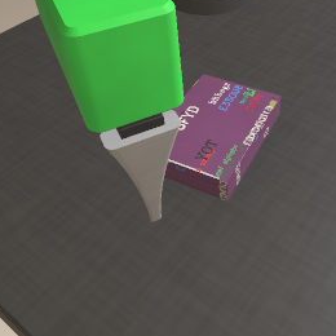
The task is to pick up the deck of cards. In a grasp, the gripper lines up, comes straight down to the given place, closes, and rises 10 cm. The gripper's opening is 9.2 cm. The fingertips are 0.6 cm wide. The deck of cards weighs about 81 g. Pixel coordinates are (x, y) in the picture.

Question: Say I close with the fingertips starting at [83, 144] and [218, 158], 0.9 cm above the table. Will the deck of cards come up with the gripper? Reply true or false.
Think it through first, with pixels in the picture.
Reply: Way in: a finger hits the deck of cards at [221, 147].
Answer: false
